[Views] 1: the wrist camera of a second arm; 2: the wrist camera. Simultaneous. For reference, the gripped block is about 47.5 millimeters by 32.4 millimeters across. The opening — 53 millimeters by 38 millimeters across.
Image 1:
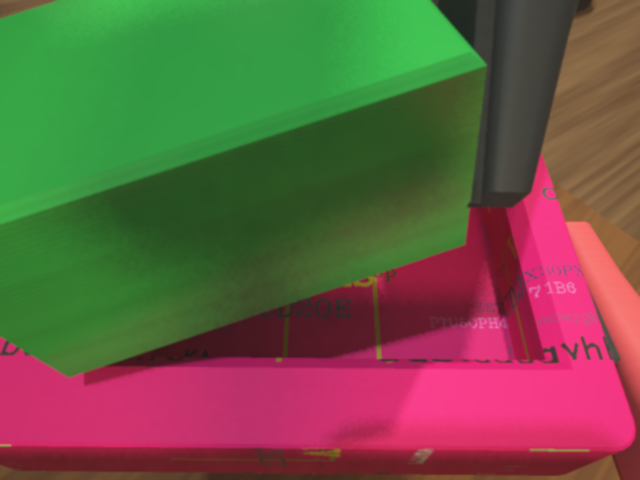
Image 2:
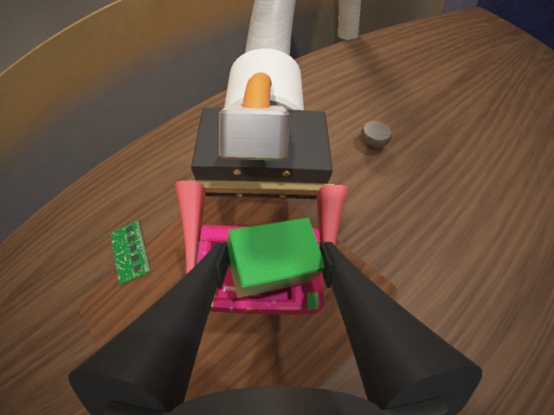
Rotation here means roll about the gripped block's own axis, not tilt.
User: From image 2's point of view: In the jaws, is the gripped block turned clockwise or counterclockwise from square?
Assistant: Counterclockwise
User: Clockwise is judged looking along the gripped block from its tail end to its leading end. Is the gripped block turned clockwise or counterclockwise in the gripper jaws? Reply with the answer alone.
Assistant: Counterclockwise
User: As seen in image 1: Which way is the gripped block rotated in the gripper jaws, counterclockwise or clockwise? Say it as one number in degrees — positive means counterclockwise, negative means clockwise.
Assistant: 15
